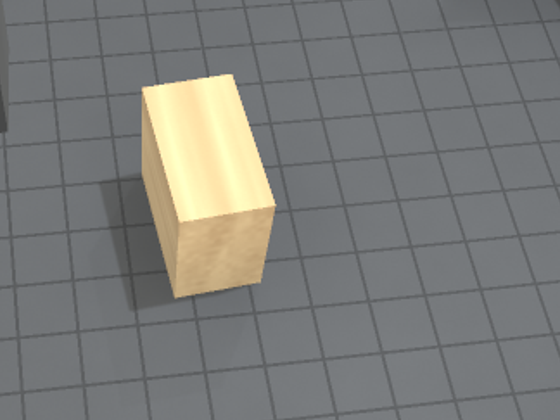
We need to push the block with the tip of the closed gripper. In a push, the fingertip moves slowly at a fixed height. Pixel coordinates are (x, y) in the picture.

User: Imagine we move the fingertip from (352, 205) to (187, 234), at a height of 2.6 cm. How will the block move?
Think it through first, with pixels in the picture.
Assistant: In the picture, it goes mostly left.
The center of mass is at (202, 187). Projected to the push's height, it's at (203, 175).
The push's line passes below the center of mass.
Pushing left, below the center of mass, turns it clockwise.
Answer: It slides, and turns clockwise by about 60° (seen from above).
